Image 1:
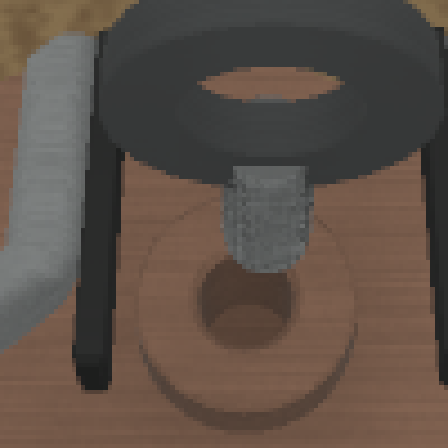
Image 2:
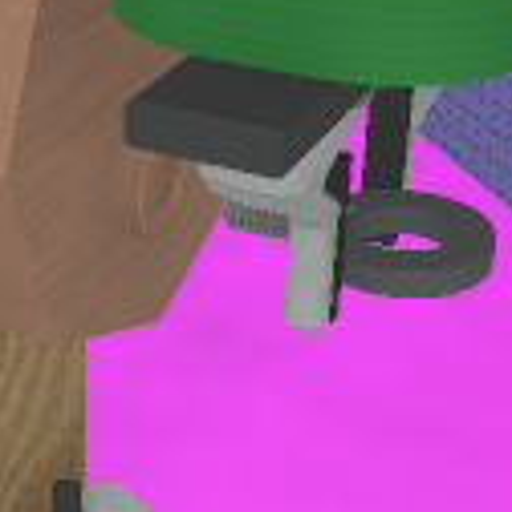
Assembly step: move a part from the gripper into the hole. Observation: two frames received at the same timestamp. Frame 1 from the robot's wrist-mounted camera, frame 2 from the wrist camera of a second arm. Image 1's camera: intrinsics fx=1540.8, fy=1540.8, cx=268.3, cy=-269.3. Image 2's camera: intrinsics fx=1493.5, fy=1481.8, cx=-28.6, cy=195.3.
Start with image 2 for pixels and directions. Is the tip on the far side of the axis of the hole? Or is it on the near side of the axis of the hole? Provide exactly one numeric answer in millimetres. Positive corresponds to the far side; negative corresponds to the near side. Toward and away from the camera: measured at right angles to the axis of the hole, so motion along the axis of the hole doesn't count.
-1.5
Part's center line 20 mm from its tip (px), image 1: (270, 128)
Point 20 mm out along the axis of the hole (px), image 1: (241, 199)
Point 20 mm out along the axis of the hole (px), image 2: (286, 206)
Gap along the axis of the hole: 12.1 mm

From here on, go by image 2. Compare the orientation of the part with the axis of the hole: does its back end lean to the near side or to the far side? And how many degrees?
1.9° to the near side
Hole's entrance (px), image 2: (170, 179)

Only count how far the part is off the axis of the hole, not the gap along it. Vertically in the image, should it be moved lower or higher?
Higher

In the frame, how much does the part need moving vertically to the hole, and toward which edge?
1.6 mm, toward the top edge
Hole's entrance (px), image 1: (245, 296)
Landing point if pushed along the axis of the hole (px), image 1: (267, 288)
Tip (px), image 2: (234, 204)
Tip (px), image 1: (266, 232)
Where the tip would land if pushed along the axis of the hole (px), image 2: (164, 188)
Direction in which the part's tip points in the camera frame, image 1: [-0.01, 0.66, 0.75]
